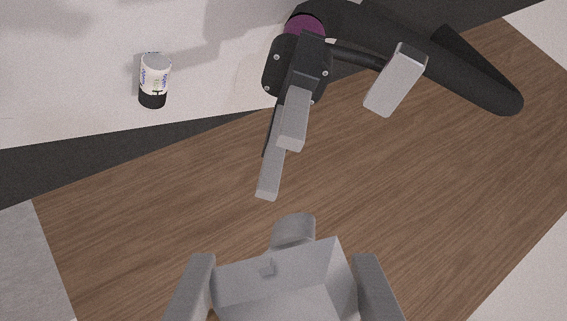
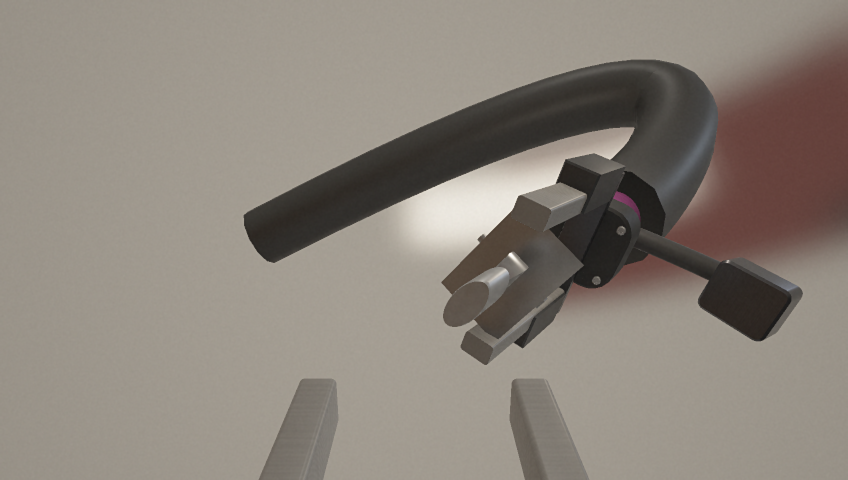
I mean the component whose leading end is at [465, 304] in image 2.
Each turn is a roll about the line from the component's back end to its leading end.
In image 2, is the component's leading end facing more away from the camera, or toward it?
Toward

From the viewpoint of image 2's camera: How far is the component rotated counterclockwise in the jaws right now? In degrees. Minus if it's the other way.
-22

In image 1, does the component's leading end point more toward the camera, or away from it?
Away
